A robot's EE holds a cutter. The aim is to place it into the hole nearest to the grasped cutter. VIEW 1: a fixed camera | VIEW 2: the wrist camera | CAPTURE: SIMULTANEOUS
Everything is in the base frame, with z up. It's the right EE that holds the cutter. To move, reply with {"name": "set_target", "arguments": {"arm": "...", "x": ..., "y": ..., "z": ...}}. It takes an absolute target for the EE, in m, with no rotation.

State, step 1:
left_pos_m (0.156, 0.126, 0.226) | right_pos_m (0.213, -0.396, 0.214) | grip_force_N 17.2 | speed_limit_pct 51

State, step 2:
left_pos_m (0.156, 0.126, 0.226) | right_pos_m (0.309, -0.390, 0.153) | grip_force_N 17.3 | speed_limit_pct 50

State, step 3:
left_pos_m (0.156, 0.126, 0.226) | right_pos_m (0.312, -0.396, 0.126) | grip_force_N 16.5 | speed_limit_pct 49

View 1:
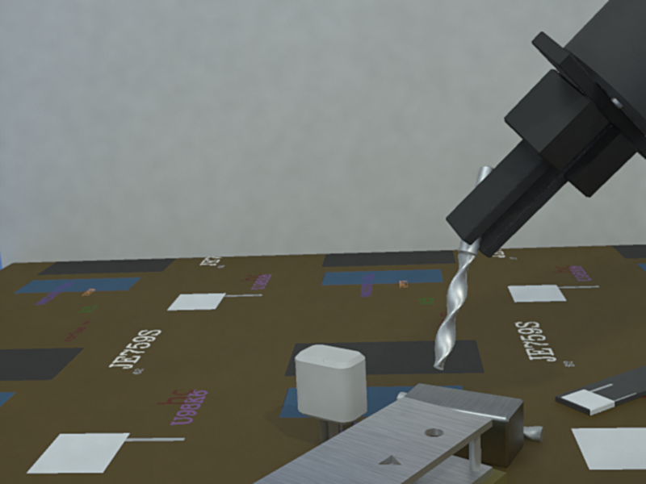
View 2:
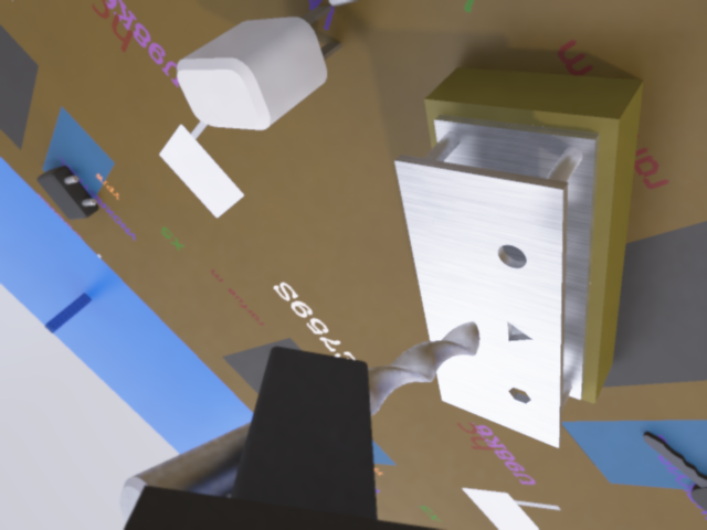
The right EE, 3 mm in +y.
{"name": "set_target", "arguments": {"arm": "right", "x": 0.312, "y": -0.393, "z": 0.126}}
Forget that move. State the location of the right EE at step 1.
(0.213, -0.396, 0.214)
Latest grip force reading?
16.5 N
